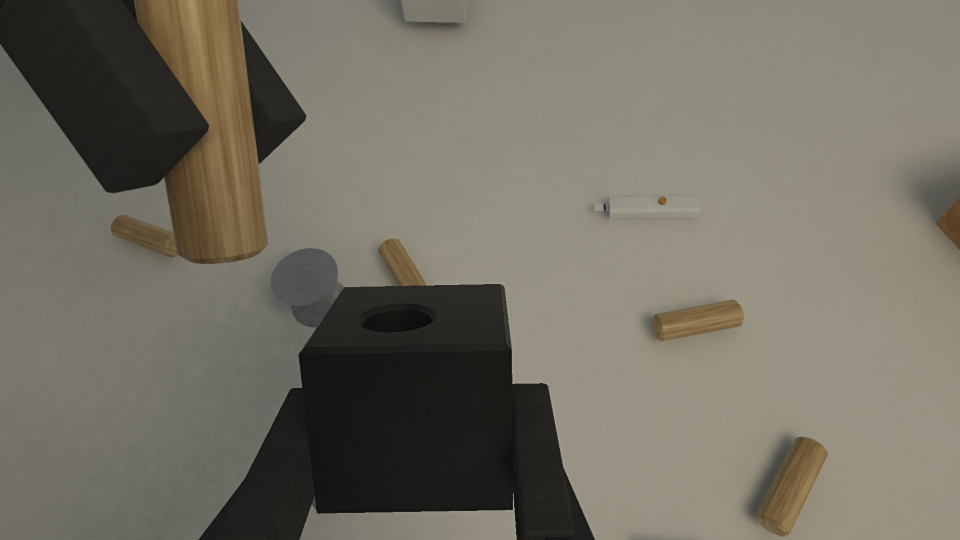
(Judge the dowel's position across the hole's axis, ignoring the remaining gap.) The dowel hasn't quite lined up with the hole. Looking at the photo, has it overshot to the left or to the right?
It has overshot to the left.
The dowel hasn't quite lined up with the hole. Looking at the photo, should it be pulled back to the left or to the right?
It should be pulled back to the right.
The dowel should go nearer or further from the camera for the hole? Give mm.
Further, 20 mm.
